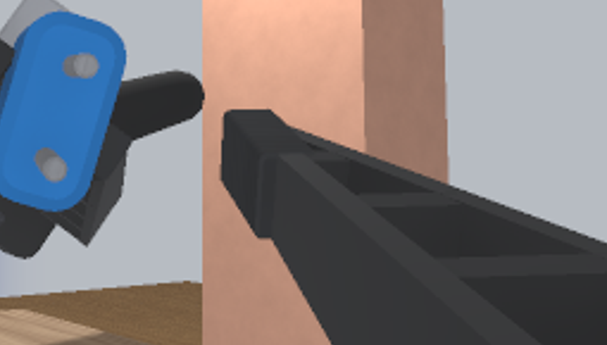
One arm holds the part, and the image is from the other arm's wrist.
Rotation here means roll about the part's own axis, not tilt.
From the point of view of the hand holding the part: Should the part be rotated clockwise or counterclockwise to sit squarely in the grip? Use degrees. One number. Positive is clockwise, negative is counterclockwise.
-20.2
